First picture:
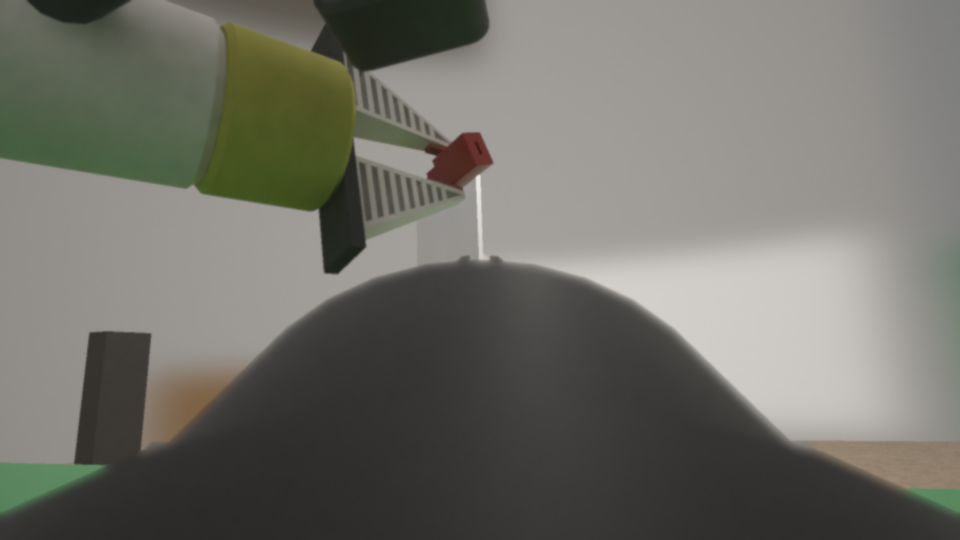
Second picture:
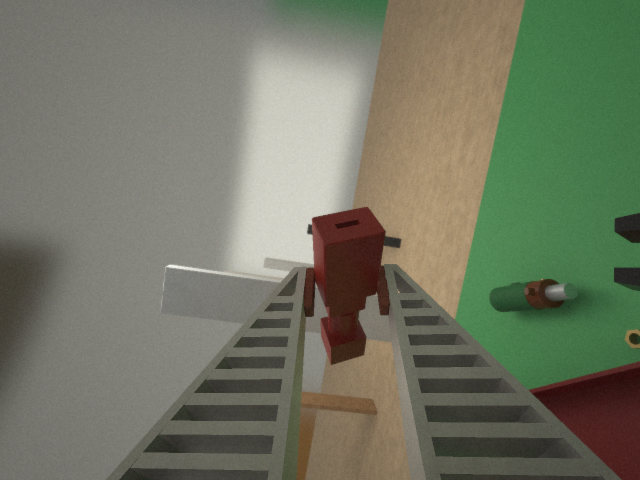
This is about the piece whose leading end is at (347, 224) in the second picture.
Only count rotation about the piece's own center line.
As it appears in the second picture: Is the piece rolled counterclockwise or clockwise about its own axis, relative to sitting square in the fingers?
counterclockwise
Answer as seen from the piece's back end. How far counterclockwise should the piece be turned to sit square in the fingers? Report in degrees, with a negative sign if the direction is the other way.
+18.5
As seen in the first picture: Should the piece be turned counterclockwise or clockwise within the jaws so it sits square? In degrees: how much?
clockwise, 18.5°
